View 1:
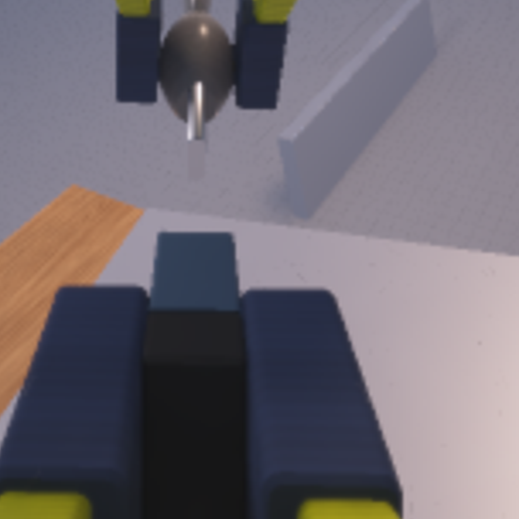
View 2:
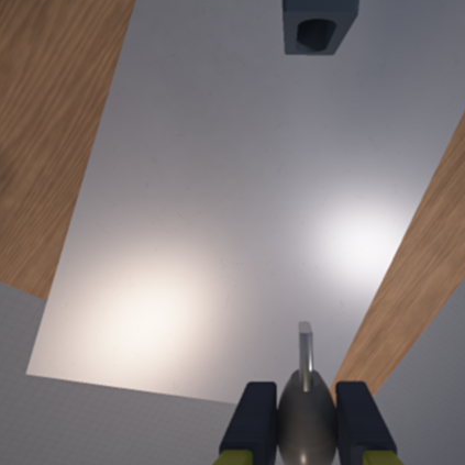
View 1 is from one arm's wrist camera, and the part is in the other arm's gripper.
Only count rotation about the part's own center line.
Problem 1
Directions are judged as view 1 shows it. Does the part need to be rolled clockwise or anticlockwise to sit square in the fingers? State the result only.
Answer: clockwise

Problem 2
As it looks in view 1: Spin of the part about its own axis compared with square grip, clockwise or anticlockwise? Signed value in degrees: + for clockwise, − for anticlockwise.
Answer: -3
